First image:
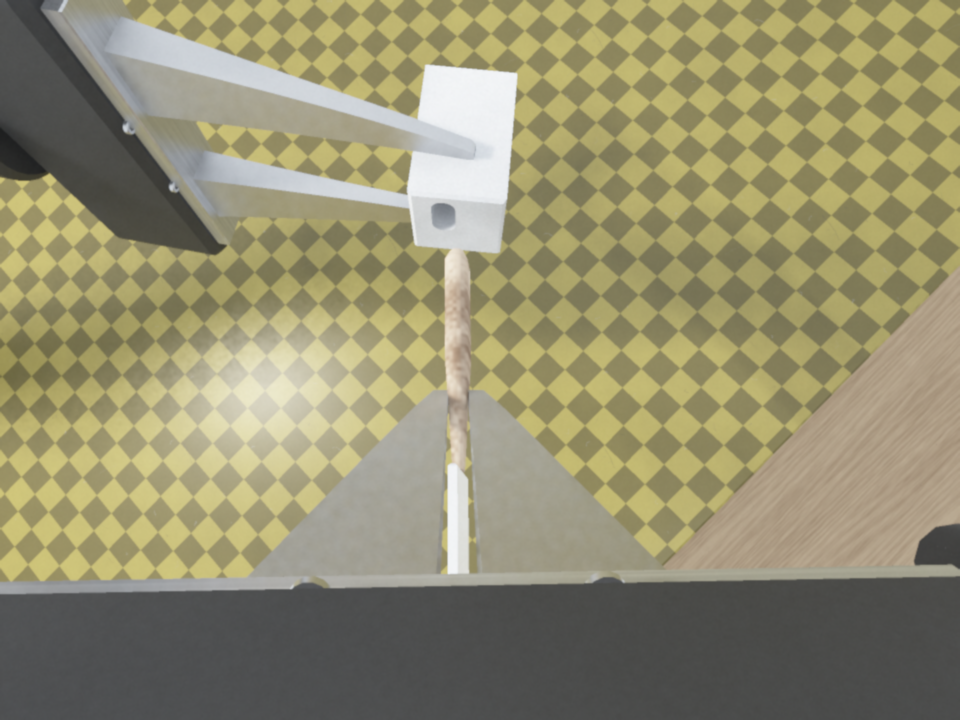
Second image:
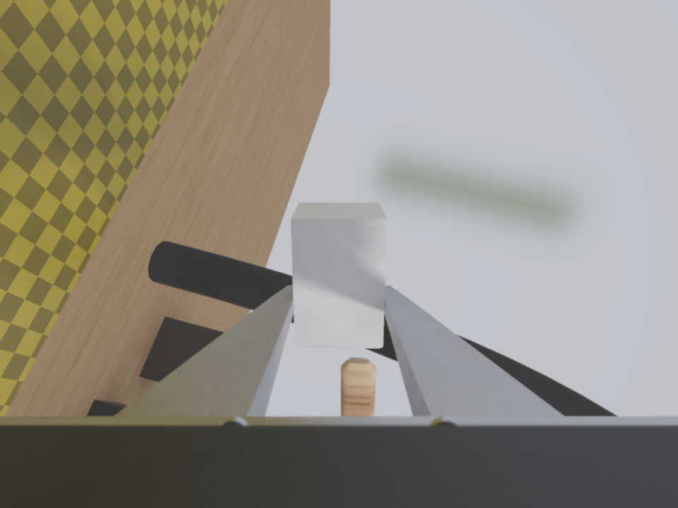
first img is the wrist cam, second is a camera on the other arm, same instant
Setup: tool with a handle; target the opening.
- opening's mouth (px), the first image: [443, 217]
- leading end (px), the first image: [457, 255]
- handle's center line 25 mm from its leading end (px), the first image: [458, 323]
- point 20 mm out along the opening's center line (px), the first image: [437, 267]
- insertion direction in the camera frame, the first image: [0.09, -0.94, 0.32]
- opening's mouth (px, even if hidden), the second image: [351, 335]
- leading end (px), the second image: [358, 360]
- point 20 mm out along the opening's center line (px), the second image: [350, 374]
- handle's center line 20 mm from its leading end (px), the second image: [357, 394]
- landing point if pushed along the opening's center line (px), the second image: [359, 328]
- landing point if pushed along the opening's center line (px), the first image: [462, 212]
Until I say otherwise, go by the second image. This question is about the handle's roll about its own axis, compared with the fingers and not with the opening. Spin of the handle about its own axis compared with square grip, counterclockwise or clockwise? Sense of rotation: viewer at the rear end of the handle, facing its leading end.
counterclockwise
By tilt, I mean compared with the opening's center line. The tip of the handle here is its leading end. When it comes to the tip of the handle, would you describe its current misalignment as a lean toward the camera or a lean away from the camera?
Toward
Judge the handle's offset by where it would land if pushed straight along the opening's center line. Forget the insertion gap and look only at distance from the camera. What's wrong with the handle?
Too far from the camera.
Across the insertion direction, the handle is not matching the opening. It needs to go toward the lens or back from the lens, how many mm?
Toward the lens, 6.9 mm.
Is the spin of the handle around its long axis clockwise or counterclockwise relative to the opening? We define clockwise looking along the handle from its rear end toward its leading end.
counterclockwise
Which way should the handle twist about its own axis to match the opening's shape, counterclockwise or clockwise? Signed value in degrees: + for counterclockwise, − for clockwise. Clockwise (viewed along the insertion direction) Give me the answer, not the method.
-6
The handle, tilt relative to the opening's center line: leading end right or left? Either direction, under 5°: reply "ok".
ok
